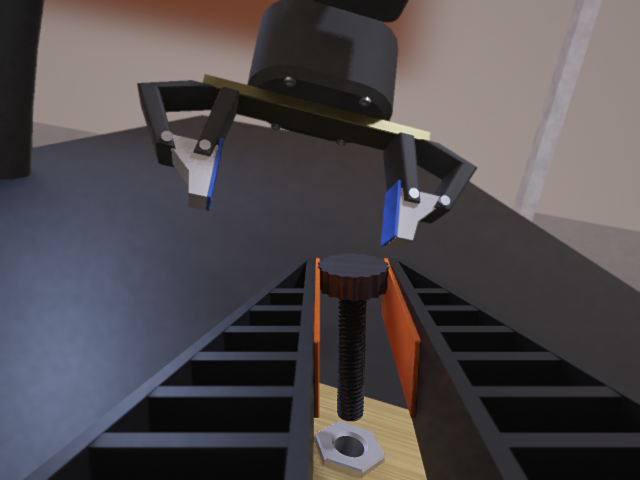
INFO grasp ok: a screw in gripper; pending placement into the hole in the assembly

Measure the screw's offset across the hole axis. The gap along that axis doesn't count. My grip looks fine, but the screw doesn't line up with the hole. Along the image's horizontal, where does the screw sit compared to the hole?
To the left of it.
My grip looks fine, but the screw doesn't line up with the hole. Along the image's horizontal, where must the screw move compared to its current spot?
To the right of it.
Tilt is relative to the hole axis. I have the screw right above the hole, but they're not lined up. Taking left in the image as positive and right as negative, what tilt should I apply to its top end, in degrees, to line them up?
-10°
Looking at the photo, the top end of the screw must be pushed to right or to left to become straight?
right
